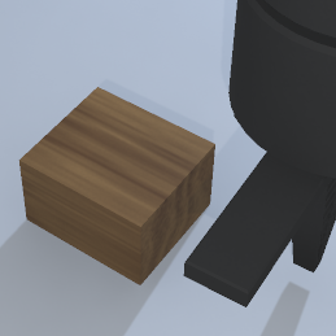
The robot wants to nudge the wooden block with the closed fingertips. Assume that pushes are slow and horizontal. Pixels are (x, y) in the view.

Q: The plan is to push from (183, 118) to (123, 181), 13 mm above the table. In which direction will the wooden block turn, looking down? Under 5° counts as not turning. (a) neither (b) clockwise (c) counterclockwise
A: a
